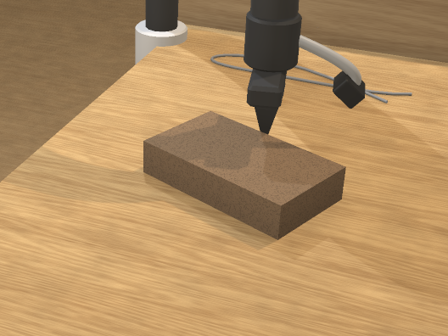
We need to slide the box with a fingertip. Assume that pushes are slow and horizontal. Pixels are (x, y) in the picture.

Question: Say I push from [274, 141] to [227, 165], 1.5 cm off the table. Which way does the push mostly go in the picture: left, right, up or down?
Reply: left

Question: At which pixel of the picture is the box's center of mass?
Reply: [241, 169]

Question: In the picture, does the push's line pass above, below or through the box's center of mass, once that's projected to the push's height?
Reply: Above it

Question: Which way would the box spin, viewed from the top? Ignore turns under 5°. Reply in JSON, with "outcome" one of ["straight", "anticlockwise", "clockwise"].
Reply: {"outcome": "anticlockwise"}
